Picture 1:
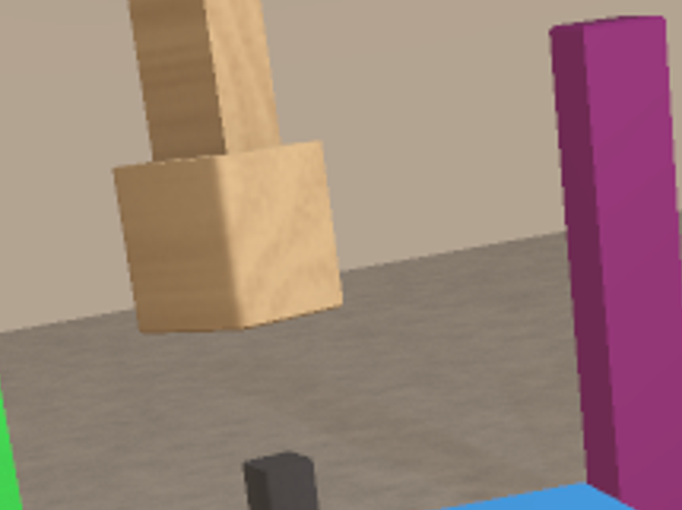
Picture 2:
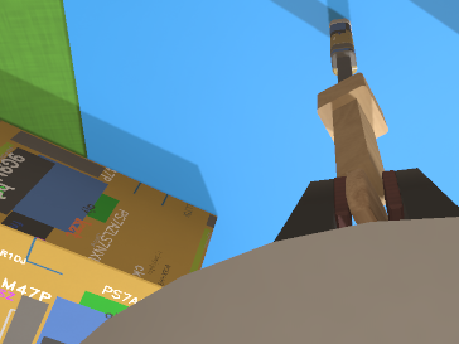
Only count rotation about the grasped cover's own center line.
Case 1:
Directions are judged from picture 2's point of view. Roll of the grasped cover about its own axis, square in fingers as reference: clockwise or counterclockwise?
counterclockwise

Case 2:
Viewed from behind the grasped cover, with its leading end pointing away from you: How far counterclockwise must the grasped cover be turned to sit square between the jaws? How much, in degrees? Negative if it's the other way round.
-20

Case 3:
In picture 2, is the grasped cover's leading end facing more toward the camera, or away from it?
away

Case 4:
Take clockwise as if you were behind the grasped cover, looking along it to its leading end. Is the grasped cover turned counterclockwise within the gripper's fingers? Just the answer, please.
yes
